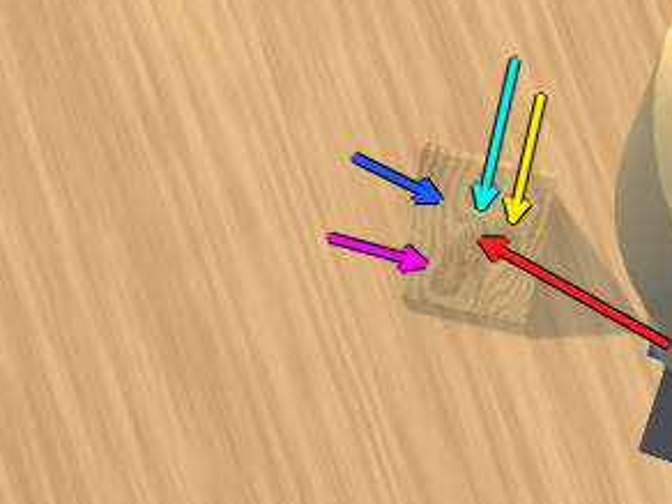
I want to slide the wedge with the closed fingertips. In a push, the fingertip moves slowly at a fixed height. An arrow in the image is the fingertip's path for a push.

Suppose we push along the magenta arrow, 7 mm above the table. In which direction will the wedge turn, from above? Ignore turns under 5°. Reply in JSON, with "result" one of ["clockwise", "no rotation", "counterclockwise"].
{"result": "counterclockwise"}
